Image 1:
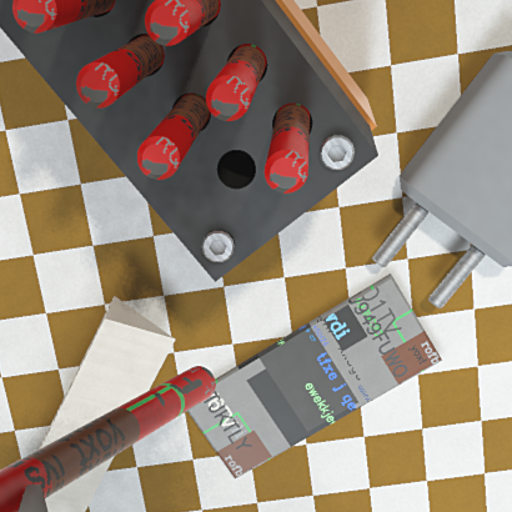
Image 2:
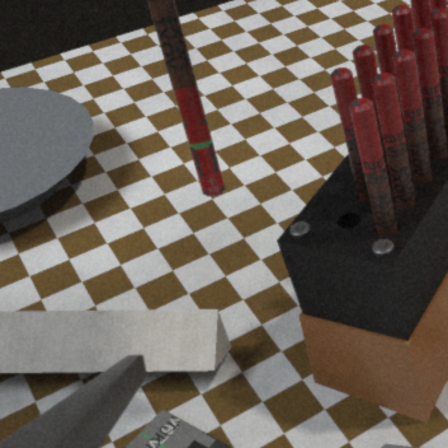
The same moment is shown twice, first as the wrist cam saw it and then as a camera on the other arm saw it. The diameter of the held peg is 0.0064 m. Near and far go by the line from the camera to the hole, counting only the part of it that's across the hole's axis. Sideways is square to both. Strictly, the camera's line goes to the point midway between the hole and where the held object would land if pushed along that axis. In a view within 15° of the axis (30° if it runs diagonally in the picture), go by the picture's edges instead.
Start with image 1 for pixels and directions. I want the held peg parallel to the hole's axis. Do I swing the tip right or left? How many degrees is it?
21° left

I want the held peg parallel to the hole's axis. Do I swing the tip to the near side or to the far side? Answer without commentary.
near side

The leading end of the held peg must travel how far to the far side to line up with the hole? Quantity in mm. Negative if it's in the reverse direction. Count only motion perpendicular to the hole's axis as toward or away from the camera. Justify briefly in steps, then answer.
Image 1: tip at (202, 381), hole at (236, 169)
Image 2: tip at (215, 194), hole at (348, 220)
Let g be the gap along the axis, d the offset away from image 1's camera, and s the offset to the right in image 1
s ≈ 5.0 mm
In image 1 it looks 37.8 mm out along the axis: 0.21 g + 0.98 d - 0.06 s = 37.8
In image 2 it looks 15.8 mm out along the axis: 0.79 g + 0.03 d - 0.62 s = 15.8
Solving: g = 22.6 mm, d = 34.0 mm
Answer: -34.0
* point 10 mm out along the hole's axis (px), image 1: (232, 180)
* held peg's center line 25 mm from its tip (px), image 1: (136, 419)
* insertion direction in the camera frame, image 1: [0.12, -0.42, 0.90]
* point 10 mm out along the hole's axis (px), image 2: (342, 195)
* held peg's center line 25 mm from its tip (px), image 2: (189, 104)
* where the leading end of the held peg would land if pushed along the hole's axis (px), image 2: (239, 254)
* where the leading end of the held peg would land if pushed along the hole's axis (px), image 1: (213, 336)
